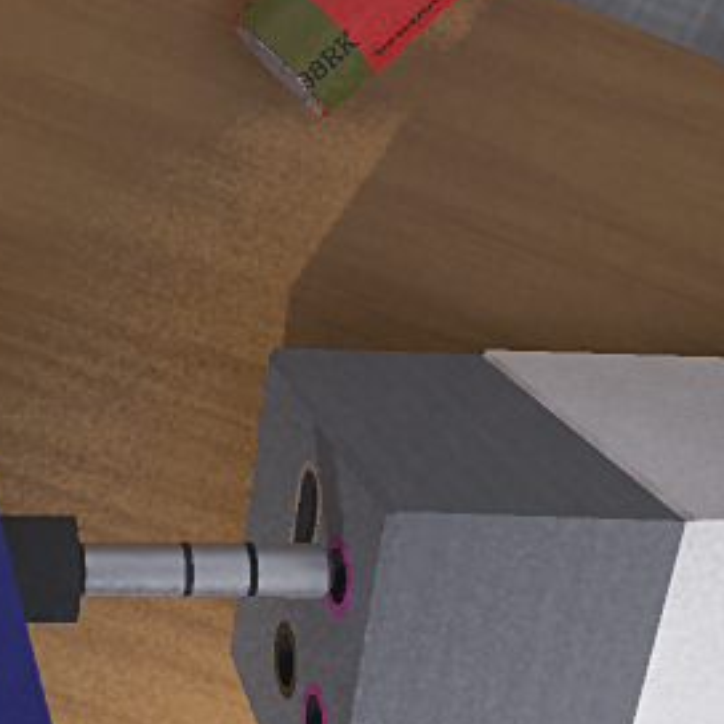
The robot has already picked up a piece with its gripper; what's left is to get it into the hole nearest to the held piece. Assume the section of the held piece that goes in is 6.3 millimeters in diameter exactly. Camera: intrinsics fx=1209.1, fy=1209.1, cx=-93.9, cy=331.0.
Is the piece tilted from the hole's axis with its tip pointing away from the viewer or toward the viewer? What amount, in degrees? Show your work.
If it were straight, the piece would be seen about 72° from end-on
It's seen about 73° from end-on
Its tail end leans 73 - 72 = 1° away from the viewer, so its tip points toward the viewer
Answer: Toward, 1°
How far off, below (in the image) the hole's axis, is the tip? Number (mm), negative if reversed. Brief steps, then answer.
Tip at (328, 569), hole at (337, 576)
Gap along the axis ≈ 1.2 mm
Pushed straight in, it lands at (338, 570)
Its miss has a component of 6.1 px toward the top of the picture
Scale that way ≈ 8.57 px/mm
Offset = 6.1 / 8.57 = 0.7 mm
Answer: -0.7
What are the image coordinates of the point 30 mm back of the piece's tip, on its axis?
(74, 568)
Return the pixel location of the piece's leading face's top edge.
(326, 550)
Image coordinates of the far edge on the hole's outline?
(328, 575)
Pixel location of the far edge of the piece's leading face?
(322, 569)
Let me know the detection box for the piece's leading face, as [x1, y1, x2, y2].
[322, 551, 334, 588]
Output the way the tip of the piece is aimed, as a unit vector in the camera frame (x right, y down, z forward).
[1.00, 0.00, -0.03]
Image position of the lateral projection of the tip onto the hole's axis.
(327, 575)
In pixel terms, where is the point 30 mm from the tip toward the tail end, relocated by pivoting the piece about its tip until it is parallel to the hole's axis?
(75, 561)
